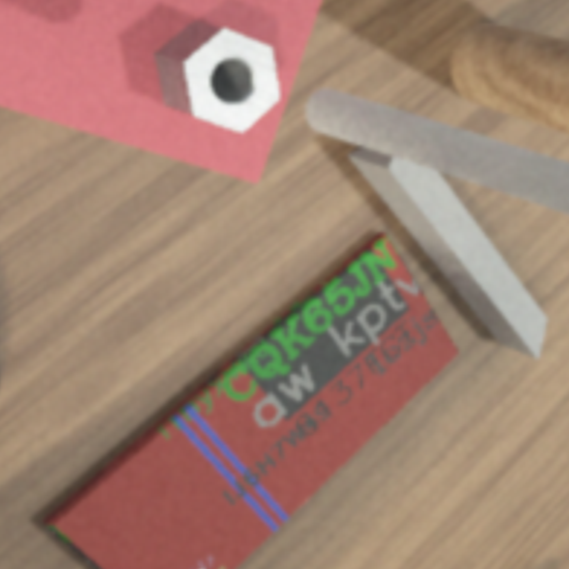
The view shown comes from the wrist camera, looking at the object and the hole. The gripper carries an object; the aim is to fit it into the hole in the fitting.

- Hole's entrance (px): (233,81)
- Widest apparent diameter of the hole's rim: 45 px
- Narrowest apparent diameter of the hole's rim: 43 px
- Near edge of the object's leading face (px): (306,104)
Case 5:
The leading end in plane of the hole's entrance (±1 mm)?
No
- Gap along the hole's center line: 19.6 mm
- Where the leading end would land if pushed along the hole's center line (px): (233,81)
